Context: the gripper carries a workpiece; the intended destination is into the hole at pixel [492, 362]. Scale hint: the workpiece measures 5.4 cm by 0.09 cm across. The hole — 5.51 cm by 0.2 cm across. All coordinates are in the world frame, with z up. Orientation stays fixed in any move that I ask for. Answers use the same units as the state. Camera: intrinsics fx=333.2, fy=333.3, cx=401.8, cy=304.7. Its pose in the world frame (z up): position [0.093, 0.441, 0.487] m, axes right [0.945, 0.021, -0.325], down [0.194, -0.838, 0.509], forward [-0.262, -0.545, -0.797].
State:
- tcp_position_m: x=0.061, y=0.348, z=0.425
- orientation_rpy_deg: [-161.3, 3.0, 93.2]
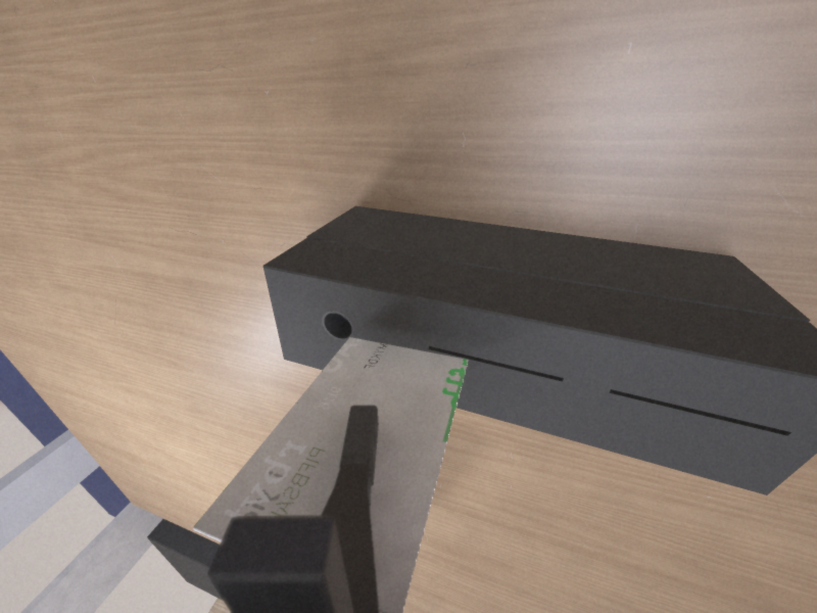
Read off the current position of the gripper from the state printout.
x=0.061, y=0.348, z=0.425
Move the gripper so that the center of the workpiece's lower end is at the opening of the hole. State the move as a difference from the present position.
x=0.036, y=0.000, z=-0.004
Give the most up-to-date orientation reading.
[-161.3, 3.0, 93.2]
